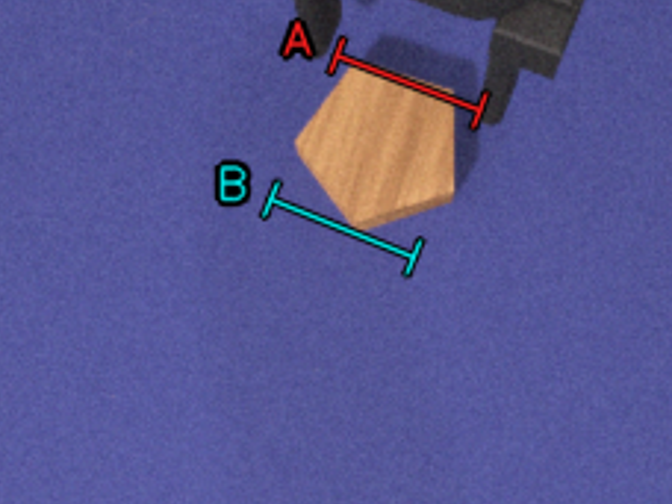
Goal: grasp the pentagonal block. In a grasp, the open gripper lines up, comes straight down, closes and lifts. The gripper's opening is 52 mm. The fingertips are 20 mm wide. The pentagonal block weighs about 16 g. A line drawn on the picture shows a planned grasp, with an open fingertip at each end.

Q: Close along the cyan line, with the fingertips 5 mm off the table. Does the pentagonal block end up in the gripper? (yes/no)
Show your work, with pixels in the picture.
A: Open fingertips: (270, 199) and (413, 257)
Way in: clear.
The fingers overlap it by 9 mm from their tips.
They only catch its edge, so the first finger pushes it aside.
Answer: no
